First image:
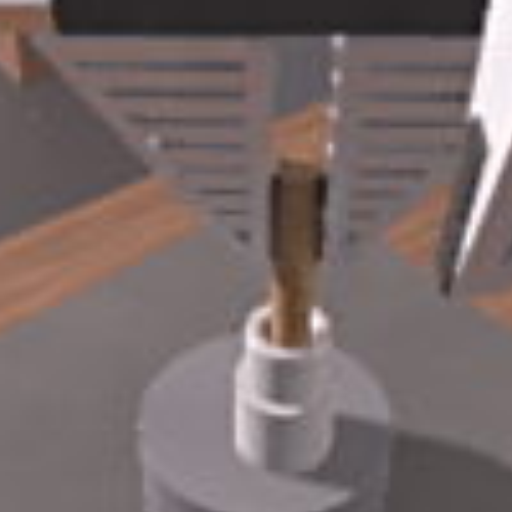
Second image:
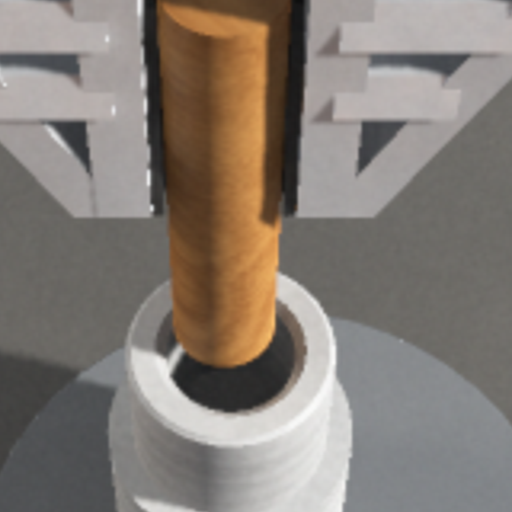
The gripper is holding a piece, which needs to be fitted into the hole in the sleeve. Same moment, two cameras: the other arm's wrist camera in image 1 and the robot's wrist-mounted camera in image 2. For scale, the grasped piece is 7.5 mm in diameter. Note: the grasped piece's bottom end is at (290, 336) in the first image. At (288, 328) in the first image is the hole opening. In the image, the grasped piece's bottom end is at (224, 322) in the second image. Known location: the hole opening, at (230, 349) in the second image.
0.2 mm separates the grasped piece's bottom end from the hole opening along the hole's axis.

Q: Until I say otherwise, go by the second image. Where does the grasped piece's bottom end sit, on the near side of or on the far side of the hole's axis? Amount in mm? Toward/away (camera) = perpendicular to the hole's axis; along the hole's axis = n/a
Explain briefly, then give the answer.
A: The second image: bottom at (224, 322), hole at (230, 349)
The first image: bottom at (290, 336), hole at (288, 328)
Let g be the gap along the axis, d the offset away from the second image's camera, and s the offset to the right in the second image
s ≈ -0.5 mm
In the second image it looks 2.0 mm out along the axis: 0.49 g + 0.87 d = 2.0
In the first image it looks -1.4 mm out along the axis: 0.72 g - 0.69 d - 0.01 s = -1.4
Solving: g = 0.2 mm, d = 2.2 mm
=> far side, 2.2 mm

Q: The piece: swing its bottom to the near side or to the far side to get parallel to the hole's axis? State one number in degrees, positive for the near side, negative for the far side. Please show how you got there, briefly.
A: Bottom at (224, 322)
30 mm back along its center line: (224, 66)
If it were straight, that would be at (224, 66)
The difference has a component of 0.4 px to the near side
At about 13.62 px/mm, that's 0.4 / 13.62 = 0.0 mm
Its top leans asin(0.0 / 30) = 0° that way
=> 0

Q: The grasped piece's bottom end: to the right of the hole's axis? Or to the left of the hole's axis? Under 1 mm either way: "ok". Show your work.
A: Bottom at (224, 322), hole at (230, 349)
Gap along the axis ≈ 0.2 mm
Pushed straight in, it lands at (224, 323)
Its miss has a component of 6.7 px left
Scale that way ≈ 13.66 px/mm
Offset = 6.7 / 13.66 = 0.5 mm
=> ok
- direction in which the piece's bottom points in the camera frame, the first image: [0.05, 0.69, 0.72]
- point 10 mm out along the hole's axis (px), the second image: (231, 277)
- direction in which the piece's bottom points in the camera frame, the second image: [0.00, 0.48, 0.88]
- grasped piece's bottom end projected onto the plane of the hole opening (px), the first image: (290, 336)

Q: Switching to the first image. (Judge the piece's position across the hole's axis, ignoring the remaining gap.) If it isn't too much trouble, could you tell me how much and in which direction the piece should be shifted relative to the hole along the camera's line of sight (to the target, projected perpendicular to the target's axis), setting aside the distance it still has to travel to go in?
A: 2.2 mm away from the camera

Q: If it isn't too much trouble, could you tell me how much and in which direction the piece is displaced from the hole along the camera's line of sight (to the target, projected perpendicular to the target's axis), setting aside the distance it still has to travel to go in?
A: 2.2 mm toward the camera
